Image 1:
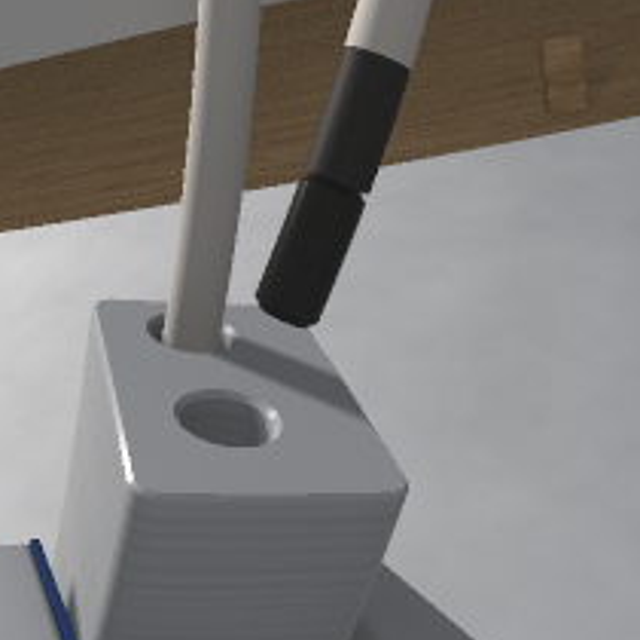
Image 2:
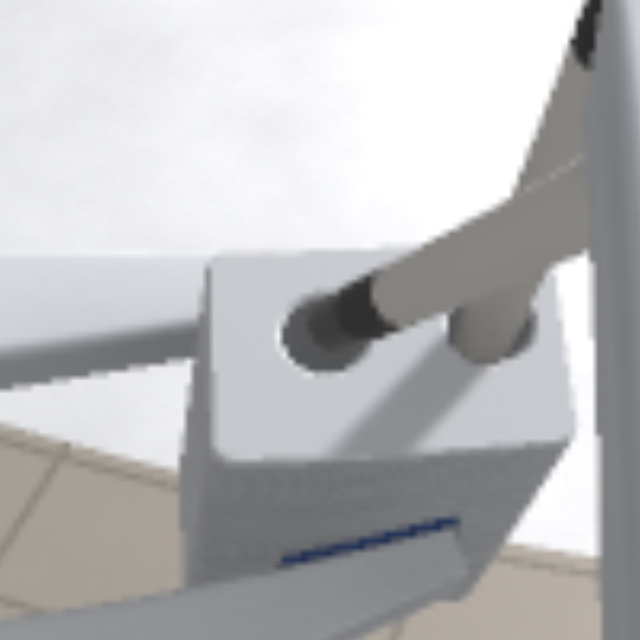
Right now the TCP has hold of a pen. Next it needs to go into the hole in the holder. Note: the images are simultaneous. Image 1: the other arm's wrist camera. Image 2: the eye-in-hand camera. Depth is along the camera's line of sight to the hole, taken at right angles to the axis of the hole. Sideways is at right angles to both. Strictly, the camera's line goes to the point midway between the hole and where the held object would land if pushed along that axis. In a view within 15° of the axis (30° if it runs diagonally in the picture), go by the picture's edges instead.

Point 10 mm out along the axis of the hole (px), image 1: (245, 332)
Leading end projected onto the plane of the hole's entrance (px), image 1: (260, 418)
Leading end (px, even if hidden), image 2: (336, 323)
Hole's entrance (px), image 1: (228, 416)
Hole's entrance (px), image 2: (325, 333)

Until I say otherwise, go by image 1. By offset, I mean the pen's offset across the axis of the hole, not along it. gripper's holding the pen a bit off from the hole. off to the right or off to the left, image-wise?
to the right

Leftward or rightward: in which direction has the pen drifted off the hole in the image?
Rightward
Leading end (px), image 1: (282, 317)
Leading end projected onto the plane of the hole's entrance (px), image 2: (325, 360)
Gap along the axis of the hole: 12 mm
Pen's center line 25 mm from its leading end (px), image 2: (397, 296)
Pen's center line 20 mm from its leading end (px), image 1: (353, 132)

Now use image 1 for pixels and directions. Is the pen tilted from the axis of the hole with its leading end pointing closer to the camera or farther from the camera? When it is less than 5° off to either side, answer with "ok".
Closer

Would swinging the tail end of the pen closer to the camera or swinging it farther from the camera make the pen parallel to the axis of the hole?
Closer
